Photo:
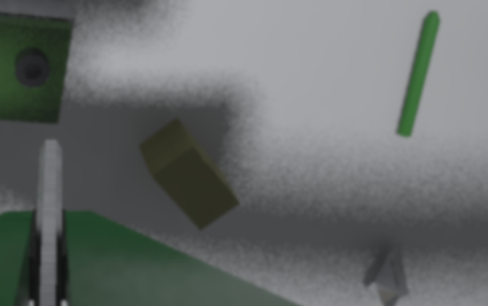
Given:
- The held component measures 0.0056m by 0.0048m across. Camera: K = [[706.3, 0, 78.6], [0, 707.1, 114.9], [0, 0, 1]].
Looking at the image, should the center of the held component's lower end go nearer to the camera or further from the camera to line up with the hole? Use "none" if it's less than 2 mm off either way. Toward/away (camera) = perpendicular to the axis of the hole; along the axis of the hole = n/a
none
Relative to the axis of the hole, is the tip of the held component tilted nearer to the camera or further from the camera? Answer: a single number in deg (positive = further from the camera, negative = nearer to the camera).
1
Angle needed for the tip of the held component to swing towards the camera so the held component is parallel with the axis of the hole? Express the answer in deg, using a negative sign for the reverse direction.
1
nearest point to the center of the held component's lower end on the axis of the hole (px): (46, 146)
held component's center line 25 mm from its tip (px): (49, 201)
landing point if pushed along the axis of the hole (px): (36, 73)
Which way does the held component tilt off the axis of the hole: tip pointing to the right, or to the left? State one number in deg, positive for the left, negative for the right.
-6
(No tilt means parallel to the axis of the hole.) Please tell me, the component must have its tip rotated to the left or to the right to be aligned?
To the left.
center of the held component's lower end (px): (50, 147)
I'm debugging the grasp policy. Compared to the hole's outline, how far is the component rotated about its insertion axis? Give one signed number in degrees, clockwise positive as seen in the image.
-8°
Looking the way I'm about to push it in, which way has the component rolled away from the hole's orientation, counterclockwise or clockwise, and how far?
Counterclockwise, 8°.
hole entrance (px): (32, 72)
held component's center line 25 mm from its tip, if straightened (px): (61, 202)
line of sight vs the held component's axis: 30°
